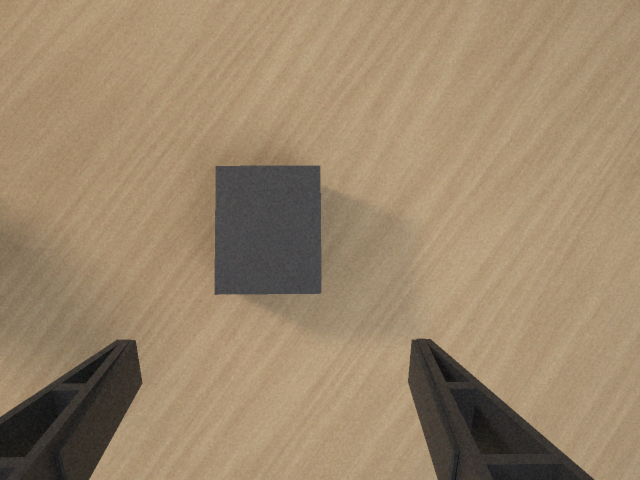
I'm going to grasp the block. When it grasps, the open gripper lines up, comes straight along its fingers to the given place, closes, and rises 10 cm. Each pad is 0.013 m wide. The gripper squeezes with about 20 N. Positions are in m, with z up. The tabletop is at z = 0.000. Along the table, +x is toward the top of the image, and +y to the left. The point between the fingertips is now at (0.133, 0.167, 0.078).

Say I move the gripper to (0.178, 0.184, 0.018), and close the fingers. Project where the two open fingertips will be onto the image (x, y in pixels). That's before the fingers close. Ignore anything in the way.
(159, 217) and (333, 217)

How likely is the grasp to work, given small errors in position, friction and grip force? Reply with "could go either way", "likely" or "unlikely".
likely

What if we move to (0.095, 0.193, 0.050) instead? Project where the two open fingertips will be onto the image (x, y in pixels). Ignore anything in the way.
(86, 468) and (310, 467)

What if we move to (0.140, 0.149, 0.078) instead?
(212, 333) and (480, 332)

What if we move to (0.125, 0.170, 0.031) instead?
(183, 360) and (376, 359)
